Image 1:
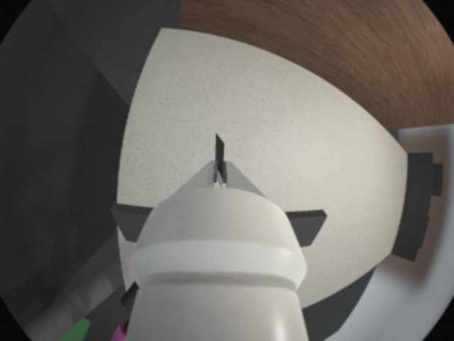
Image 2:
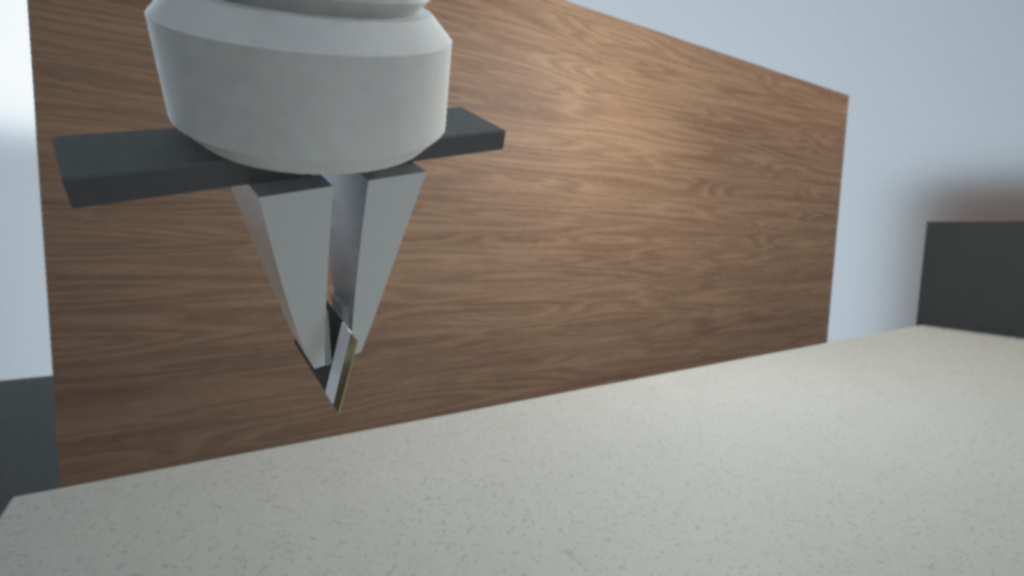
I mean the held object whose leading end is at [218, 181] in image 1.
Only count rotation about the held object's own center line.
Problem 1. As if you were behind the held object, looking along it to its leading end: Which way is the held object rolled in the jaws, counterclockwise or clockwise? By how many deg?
counterclockwise, 14.0 deg

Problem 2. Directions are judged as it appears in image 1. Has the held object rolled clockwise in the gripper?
no

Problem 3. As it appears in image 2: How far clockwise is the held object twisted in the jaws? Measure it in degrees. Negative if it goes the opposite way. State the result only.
14.0
